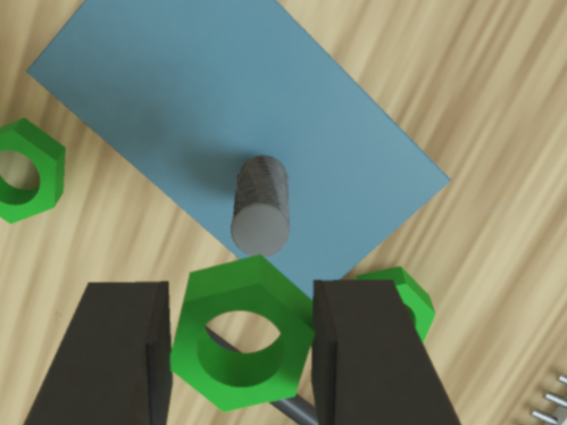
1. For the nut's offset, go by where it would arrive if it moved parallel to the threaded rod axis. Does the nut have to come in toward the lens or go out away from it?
out

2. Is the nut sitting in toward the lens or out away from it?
in

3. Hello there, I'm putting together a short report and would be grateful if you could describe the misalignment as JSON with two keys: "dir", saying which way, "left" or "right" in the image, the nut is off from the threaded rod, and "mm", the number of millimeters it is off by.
{"dir": "left", "mm": 3}

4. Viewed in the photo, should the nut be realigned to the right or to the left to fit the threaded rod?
Right
